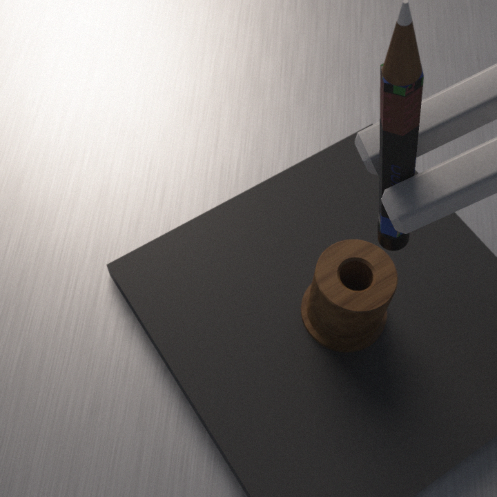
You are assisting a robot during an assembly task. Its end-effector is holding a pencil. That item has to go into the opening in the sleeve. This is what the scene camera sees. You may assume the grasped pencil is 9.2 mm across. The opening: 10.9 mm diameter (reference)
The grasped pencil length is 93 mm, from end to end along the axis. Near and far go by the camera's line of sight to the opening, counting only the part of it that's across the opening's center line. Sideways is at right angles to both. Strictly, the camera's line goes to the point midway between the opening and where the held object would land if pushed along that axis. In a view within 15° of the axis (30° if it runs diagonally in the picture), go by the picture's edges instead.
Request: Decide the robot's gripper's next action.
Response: Tilt the pencil's top 8.9° to the right and 6.5° further from the camera, pivoting on its bottom. Shift the pencil 6 mm to the left and 5 mm nearer to the camera. Then slide it straight in.
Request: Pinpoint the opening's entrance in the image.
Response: [356, 274]
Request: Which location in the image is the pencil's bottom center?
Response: [393, 238]
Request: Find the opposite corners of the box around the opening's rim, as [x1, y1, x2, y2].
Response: [339, 259, 373, 289]
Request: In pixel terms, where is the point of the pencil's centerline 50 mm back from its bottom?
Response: [398, 140]
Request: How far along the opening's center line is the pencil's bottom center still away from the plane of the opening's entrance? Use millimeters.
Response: 19 mm
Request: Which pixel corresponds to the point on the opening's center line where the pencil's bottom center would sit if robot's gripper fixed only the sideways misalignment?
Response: [367, 244]
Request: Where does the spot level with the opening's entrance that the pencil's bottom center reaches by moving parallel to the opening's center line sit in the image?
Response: [380, 268]
